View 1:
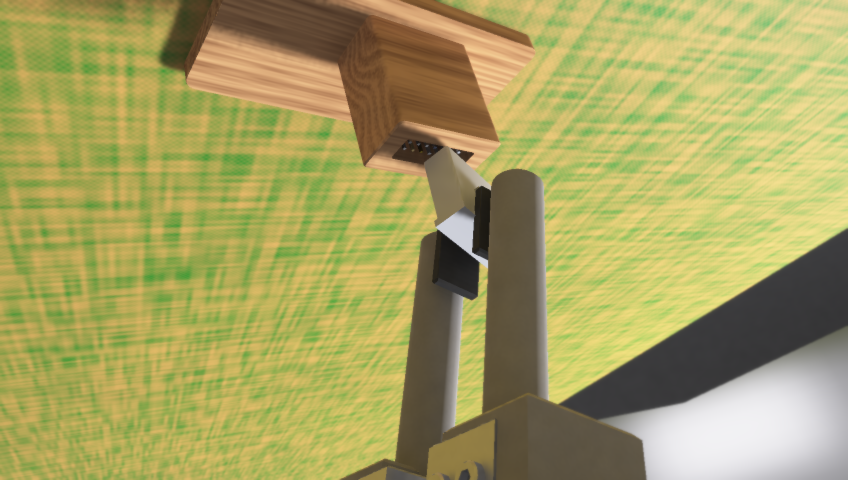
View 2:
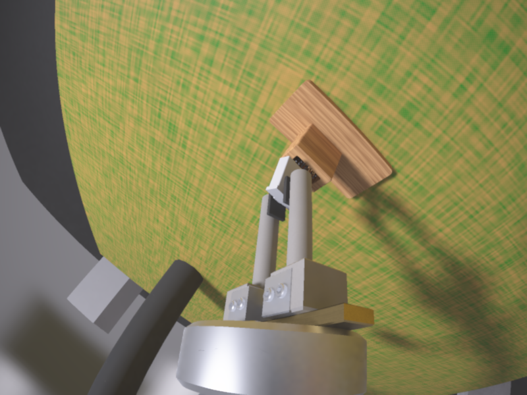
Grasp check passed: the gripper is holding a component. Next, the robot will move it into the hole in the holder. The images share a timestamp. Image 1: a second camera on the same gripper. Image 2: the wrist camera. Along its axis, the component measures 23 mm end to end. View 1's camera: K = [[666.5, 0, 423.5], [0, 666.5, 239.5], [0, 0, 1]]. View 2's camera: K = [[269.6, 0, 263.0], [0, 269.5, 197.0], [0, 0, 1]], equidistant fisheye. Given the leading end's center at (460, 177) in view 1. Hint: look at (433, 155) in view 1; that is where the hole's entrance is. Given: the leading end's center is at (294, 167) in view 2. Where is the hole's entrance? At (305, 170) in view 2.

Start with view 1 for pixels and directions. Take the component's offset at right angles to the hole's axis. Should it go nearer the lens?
Yes

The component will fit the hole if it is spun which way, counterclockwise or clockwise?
counterclockwise

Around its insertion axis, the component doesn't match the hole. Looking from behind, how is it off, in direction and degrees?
Clockwise by 19.1°

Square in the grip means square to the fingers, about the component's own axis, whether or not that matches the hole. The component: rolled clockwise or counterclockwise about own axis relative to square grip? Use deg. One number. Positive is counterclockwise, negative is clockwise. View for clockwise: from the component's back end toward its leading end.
-17.3

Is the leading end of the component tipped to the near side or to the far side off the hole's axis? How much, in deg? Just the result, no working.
19.4 degrees to the far side

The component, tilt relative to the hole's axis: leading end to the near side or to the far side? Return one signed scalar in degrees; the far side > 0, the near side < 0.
19.4

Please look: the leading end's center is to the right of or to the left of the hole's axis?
Right

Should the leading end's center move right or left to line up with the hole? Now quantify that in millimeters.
4.6 mm left
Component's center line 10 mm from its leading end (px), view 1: (468, 203)
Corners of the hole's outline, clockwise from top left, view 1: (407, 138), (475, 152), (457, 170), (390, 158)
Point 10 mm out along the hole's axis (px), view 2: (300, 179)
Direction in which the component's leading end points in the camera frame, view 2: [0.33, -0.84, 0.44]
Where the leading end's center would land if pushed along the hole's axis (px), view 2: (297, 162)
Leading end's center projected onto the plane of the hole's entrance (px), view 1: (454, 159)

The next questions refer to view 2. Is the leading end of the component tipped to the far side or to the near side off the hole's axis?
Near side

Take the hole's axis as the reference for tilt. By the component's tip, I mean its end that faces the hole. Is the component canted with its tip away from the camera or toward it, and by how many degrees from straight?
Tip toward the camera, 16.6°

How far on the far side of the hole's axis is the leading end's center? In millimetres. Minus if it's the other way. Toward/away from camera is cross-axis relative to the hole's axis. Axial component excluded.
-1.8

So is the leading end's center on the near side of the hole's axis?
Yes

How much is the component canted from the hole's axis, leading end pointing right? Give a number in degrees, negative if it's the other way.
-10.3

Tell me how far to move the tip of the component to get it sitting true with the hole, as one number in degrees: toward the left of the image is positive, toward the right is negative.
-10.3°
